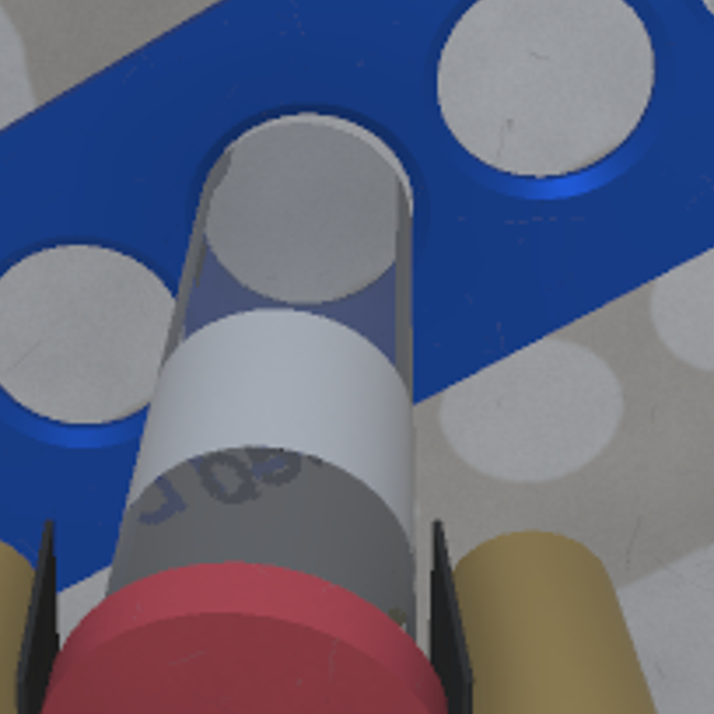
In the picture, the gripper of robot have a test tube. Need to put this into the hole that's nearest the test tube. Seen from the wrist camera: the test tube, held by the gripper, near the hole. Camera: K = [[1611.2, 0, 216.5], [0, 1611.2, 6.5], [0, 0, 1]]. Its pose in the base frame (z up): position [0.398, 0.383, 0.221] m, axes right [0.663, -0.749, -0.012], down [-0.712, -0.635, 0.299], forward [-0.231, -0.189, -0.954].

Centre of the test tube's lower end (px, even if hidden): [304, 214]
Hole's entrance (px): [307, 217]
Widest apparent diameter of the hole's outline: 213 px
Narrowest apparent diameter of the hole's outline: 193 px
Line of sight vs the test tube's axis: 29°
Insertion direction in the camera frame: [0.01, -0.30, 0.95]
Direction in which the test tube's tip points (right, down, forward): [0.10, -0.36, 0.93]
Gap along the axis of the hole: 7 mm
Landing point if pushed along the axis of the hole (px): [302, 191]

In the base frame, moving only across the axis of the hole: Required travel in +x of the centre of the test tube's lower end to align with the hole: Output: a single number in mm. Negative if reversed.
-2

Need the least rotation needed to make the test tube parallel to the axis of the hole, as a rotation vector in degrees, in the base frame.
[1, 7, 0]

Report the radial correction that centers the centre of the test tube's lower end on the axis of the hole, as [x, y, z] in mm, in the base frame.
[-2.1, -2.9, 0.0]

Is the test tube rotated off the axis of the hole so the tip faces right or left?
Right

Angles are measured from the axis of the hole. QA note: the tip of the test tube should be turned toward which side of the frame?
Left

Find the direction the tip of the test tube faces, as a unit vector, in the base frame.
[0.11, -0.02, -0.99]

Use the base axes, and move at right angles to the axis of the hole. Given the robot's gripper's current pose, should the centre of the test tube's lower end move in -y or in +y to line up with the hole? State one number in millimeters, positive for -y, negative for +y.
3

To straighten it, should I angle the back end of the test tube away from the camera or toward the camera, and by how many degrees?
Toward the camera, 4 degrees

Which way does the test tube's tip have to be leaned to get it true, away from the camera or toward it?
Away

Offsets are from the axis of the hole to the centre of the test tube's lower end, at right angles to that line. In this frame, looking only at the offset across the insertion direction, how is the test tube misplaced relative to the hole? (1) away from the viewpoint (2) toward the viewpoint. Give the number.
2

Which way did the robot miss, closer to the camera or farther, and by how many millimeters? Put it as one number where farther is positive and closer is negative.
-4 mm
